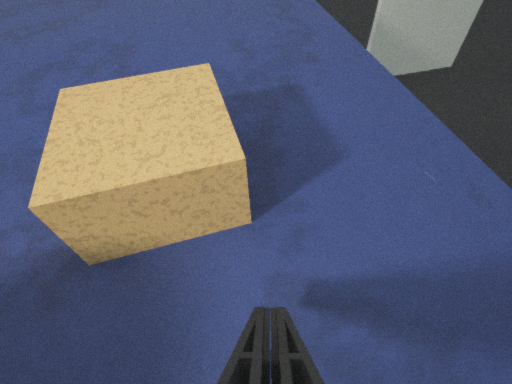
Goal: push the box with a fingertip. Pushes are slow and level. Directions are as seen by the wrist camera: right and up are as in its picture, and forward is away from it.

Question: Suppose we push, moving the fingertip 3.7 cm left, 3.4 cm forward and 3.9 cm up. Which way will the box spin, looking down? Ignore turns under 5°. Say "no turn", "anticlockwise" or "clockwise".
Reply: no turn

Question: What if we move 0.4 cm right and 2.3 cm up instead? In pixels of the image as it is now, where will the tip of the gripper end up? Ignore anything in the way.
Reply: (283, 246)
